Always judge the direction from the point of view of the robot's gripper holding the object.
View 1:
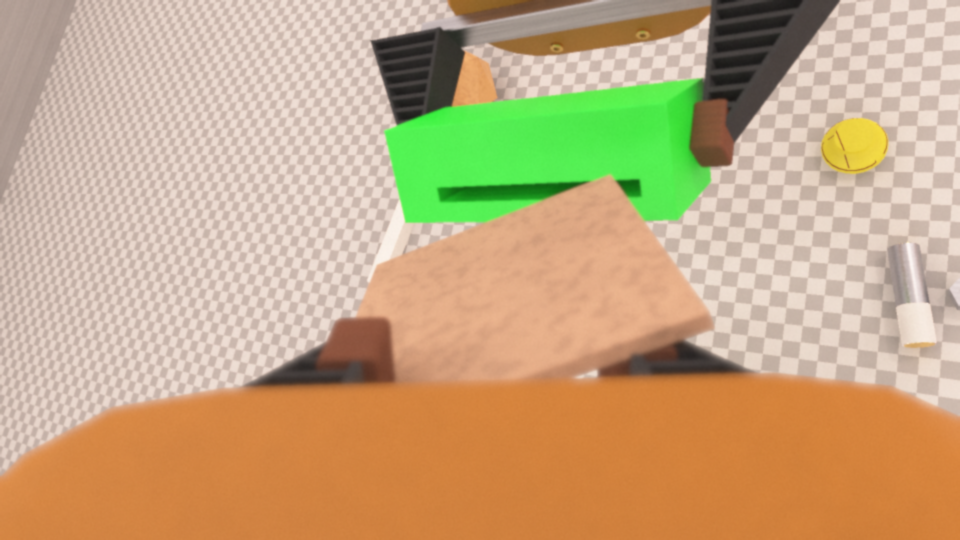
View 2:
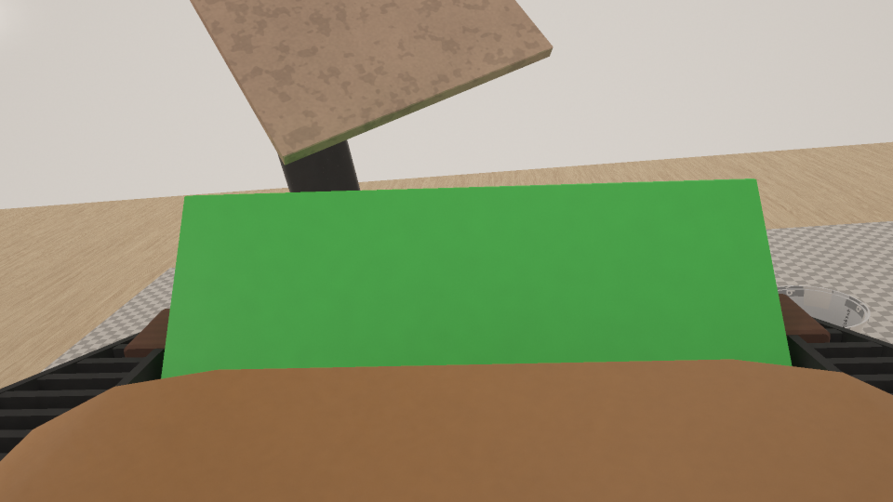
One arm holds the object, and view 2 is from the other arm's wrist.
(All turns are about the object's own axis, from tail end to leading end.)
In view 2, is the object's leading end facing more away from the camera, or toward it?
Toward
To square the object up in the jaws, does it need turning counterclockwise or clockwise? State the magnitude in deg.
Clockwise, 20°
